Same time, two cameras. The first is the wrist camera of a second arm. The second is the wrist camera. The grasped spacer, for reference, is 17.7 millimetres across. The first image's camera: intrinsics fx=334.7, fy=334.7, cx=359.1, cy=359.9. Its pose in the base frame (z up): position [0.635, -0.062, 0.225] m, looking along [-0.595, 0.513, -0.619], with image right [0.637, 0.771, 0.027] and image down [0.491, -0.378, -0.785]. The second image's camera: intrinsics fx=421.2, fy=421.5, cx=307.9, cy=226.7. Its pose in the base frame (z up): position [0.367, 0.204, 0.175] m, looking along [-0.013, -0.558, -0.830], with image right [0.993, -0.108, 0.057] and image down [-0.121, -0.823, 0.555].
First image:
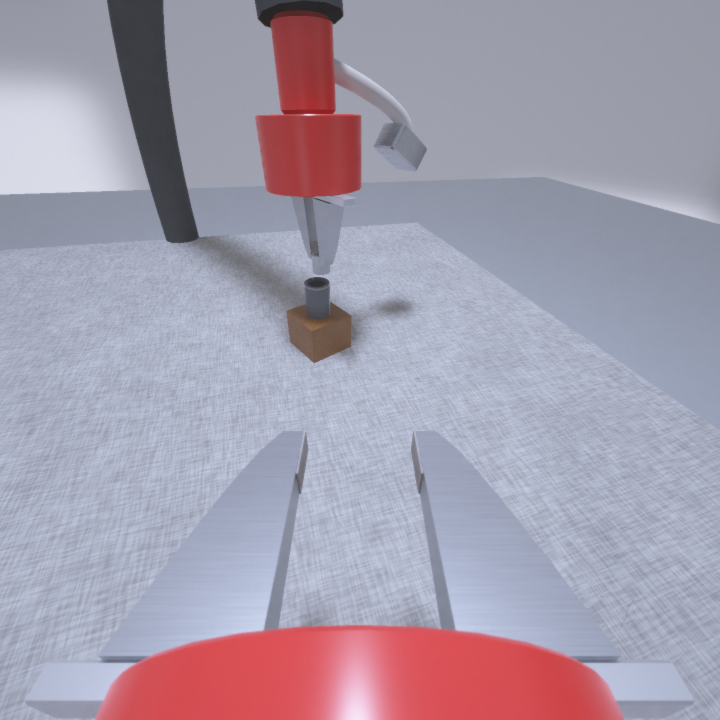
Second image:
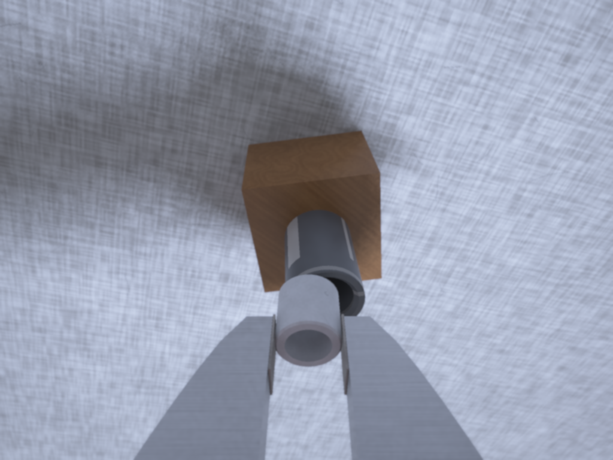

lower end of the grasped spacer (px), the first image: [321, 271]
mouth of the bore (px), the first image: [316, 282]
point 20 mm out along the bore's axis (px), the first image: [315, 263]
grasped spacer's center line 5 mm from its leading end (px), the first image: [321, 266]
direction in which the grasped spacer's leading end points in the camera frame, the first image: [0.01, 0.81, 0.58]
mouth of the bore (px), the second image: [325, 302]
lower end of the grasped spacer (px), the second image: [308, 297]
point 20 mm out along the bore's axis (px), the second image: [332, 352]
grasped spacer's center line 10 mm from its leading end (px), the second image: [308, 322]
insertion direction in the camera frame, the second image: [-0.06, -0.56, 0.83]
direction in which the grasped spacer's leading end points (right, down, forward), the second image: [0.00, -0.56, 0.83]
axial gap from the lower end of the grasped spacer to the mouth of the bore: 6.9 mm
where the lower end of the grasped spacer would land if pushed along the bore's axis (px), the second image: [307, 281]
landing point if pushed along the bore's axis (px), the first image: [321, 278]
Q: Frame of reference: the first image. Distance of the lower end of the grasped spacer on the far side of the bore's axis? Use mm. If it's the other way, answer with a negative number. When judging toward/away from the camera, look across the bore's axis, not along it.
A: 9.4
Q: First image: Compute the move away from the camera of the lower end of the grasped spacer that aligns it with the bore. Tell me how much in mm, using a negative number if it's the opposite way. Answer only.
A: -9.4
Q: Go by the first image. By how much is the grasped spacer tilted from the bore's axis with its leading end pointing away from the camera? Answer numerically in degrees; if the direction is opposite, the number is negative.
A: -3
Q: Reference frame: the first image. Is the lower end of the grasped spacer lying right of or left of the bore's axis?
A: right
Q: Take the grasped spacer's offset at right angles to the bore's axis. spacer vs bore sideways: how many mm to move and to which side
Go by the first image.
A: 5.3 mm, left
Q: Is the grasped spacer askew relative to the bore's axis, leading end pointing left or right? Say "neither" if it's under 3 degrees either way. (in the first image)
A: neither
